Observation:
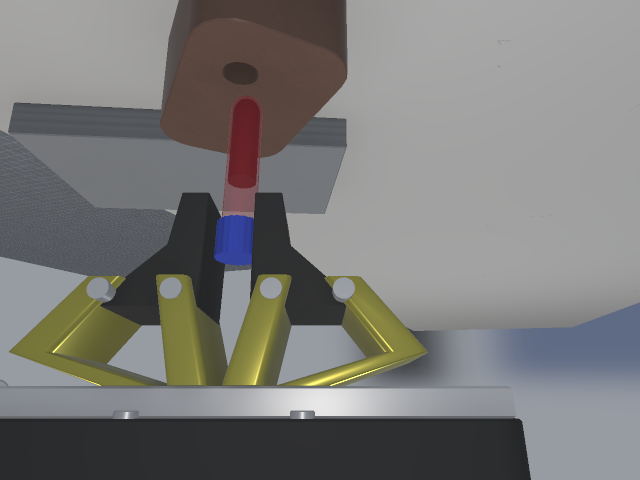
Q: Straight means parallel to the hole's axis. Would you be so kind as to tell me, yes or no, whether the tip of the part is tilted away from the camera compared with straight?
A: Yes
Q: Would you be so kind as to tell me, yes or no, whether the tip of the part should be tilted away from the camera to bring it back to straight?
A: No
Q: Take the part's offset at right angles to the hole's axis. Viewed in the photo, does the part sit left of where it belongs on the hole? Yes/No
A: No
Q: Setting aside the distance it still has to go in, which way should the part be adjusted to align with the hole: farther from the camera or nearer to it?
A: Nearer
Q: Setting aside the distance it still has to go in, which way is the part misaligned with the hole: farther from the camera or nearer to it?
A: Farther
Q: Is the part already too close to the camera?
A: No
